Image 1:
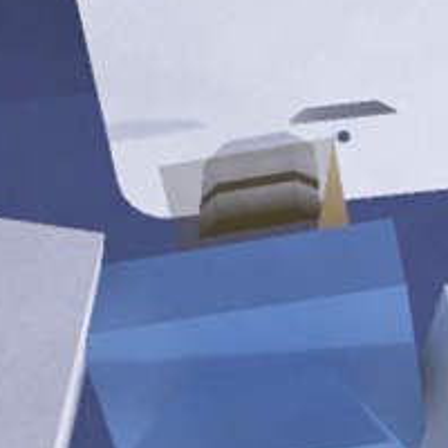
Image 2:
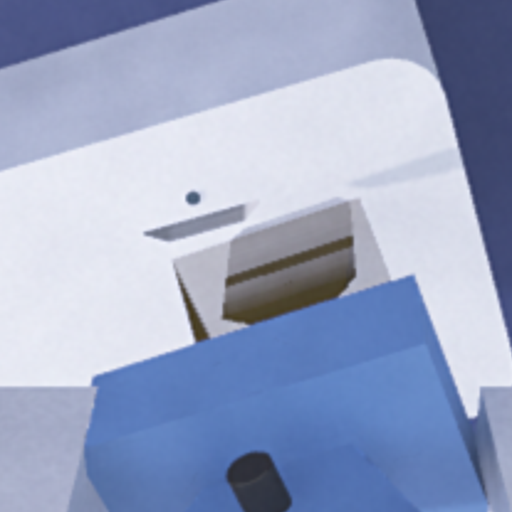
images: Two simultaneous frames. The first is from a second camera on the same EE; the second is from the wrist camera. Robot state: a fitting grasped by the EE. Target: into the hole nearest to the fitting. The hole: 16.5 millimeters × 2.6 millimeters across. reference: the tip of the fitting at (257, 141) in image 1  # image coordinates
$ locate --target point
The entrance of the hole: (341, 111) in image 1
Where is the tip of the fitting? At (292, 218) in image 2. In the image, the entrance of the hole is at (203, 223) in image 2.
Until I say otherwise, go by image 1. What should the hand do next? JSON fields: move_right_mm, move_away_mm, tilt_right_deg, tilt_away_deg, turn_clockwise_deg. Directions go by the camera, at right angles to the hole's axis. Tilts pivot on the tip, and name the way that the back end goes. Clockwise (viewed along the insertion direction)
{"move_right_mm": 12.4, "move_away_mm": -0.8, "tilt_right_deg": -1, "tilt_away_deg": 0, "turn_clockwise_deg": 4}
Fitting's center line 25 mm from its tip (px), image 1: (258, 239)
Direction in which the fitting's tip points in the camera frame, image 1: [-0.01, -0.51, 0.86]
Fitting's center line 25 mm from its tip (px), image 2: (290, 323)
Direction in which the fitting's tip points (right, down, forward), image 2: [0.01, -0.51, 0.86]
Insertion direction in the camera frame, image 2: [0.00, -0.51, 0.86]
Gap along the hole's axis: 6 mm
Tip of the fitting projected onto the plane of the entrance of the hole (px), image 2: (292, 197)
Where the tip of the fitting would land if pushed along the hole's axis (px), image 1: (257, 121)

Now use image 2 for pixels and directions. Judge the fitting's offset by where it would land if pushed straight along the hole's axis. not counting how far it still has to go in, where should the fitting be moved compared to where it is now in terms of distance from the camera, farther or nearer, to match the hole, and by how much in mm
farther, 5 mm

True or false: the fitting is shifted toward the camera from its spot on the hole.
True
